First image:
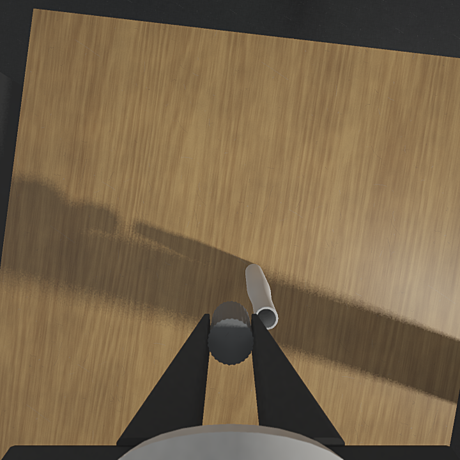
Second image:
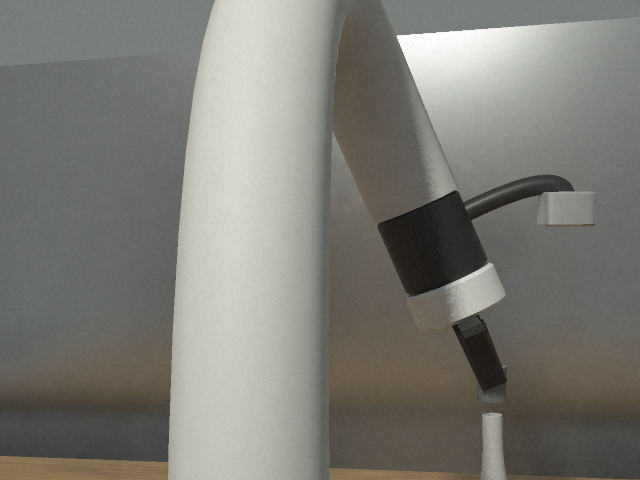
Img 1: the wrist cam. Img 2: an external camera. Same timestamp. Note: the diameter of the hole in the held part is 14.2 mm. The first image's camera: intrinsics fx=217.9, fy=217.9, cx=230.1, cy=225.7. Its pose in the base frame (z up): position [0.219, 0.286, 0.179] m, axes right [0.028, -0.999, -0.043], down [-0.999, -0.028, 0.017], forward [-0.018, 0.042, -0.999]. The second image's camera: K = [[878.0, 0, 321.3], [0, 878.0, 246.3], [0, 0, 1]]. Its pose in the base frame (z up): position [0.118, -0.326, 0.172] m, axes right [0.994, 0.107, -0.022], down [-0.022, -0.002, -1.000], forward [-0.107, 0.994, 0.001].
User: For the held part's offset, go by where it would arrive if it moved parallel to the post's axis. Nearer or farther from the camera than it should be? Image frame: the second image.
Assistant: farther
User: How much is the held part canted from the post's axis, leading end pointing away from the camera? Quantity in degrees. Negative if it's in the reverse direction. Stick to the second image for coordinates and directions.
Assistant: 2
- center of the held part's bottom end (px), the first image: (230, 319)
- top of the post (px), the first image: (266, 318)
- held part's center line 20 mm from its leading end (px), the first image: (230, 338)
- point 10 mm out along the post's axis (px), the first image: (268, 326)
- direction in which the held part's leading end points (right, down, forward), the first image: [0.00, 0.02, 1.00]
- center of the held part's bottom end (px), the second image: (491, 399)
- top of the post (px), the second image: (492, 414)
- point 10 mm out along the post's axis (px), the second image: (491, 399)
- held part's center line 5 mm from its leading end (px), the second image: (491, 392)
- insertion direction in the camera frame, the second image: [0.02, 1.00, 0.00]
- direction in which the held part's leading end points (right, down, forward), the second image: [-0.01, 1.00, 0.05]
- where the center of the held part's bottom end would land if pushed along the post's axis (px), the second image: (491, 409)
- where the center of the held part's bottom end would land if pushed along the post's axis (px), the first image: (231, 314)
